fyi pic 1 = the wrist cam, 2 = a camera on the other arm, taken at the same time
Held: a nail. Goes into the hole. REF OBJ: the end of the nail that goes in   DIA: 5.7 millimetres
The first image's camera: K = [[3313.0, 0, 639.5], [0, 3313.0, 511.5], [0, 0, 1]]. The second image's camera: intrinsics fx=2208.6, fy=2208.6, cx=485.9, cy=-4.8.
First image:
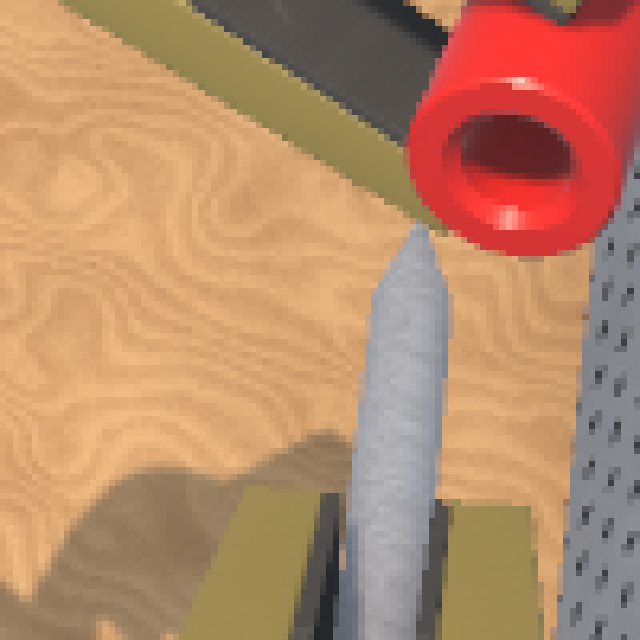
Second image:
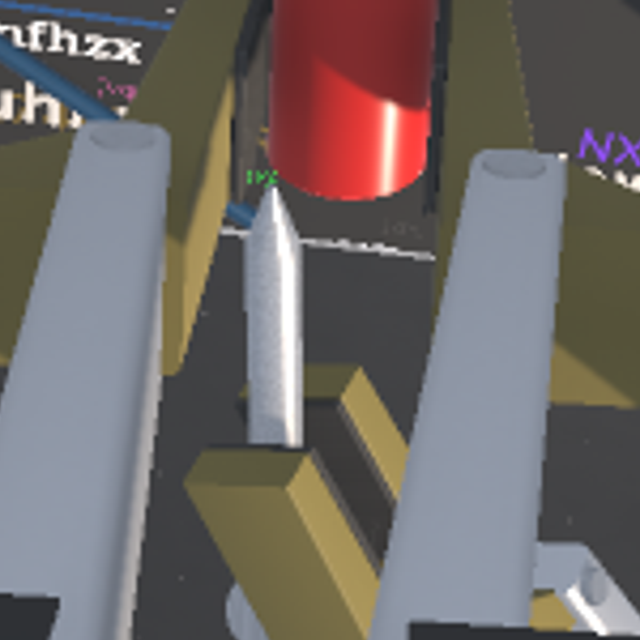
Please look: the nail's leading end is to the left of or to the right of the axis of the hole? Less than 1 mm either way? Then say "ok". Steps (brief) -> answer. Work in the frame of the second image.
Leading end at (271, 186), hole at (346, 156)
Gap along the axis ≈ 1.5 mm
Pushed straight in, it lands at (272, 173)
Its miss has a component of 73.5 px to the left
Scale that way ≈ 10.26 px/mm
Offset = 73.5 / 10.26 = 7.2 mm
Answer: left

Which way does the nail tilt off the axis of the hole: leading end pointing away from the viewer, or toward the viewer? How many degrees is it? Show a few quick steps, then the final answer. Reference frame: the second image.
Leading end at (271, 186)
30 mm back along its center line: (275, 386)
If it were straight, that would be at (262, 424)
The difference has a component of 34.3 px away from the viewer
At about 6.28 px/mm, that's 34.3 / 6.28 = 5.5 mm
Its tail end leans asin(5.5 / 30) = 11° that way, so its leading end points toward the viewer
Answer: 11 deg toward
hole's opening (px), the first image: (512, 172)
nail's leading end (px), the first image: (419, 226)
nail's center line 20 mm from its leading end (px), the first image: (400, 418)
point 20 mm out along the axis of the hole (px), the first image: (445, 346)
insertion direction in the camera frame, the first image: [0.19, -0.65, 0.73]
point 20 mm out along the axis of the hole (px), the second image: (337, 317)
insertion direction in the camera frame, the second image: [0.08, -0.87, -0.49]
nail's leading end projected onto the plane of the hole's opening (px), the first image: (424, 213)

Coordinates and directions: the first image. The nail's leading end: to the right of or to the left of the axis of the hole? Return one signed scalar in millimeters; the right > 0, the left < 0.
-4.7

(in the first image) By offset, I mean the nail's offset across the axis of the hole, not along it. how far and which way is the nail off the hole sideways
4.7 mm left

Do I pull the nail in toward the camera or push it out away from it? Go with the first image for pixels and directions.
Pull it in toward the camera, 6.5 mm.

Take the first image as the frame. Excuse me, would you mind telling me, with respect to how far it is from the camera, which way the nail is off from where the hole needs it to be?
Too far from the camera
